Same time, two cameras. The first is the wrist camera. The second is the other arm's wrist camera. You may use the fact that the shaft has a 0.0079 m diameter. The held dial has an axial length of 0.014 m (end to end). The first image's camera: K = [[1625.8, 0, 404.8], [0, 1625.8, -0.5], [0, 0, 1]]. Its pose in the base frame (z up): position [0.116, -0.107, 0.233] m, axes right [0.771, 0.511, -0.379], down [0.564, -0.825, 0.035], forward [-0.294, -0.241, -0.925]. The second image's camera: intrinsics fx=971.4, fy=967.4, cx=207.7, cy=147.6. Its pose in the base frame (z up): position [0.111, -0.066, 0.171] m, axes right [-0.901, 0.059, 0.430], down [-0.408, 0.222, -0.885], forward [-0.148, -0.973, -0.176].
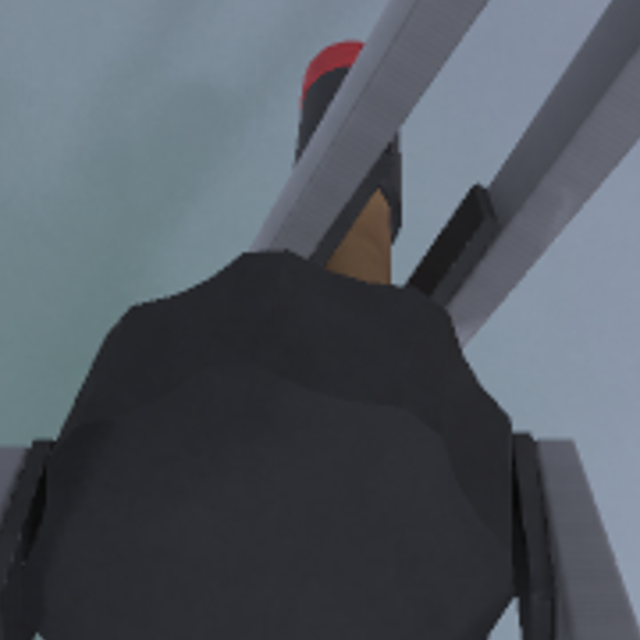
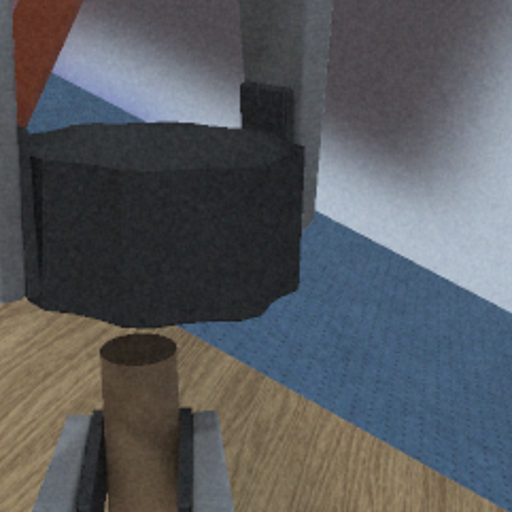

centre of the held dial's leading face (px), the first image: [294, 446]
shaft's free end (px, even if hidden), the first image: [335, 395]
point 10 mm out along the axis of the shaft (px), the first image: [330, 476]
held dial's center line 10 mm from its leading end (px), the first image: [273, 541]
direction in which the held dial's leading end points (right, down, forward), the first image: [0.06, -0.30, 0.95]
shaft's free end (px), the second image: [138, 348]
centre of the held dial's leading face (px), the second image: [158, 280]
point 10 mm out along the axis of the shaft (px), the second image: [134, 256]
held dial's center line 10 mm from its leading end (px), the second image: [159, 184]
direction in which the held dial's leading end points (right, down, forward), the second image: [-0.03, 0.98, 0.17]
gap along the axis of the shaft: 7.0 mm
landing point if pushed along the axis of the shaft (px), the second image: [160, 343]
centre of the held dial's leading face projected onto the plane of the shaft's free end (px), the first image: [299, 391]

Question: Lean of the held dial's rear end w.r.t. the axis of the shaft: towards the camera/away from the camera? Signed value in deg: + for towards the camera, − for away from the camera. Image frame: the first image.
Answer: -1

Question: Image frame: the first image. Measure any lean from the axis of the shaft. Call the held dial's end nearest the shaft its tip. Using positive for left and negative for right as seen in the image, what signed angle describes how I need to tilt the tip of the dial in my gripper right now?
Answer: 4°
